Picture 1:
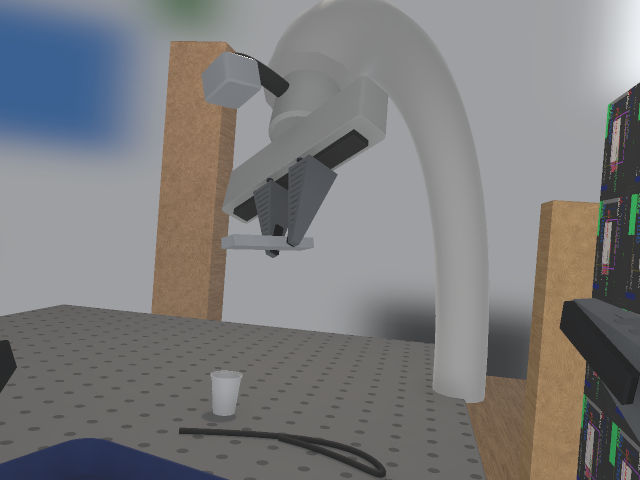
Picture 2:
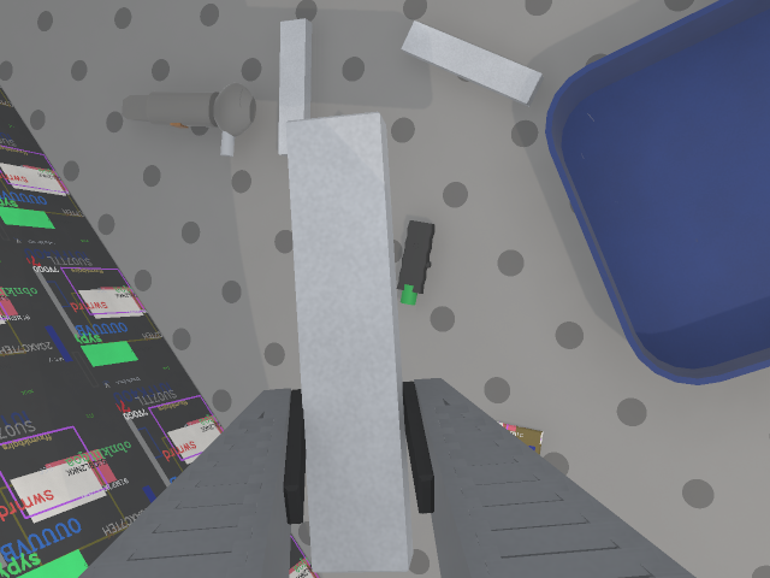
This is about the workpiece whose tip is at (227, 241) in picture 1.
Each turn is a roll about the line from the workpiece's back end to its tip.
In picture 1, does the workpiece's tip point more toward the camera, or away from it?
Toward
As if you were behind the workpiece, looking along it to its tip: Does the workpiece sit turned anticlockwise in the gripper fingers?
Yes
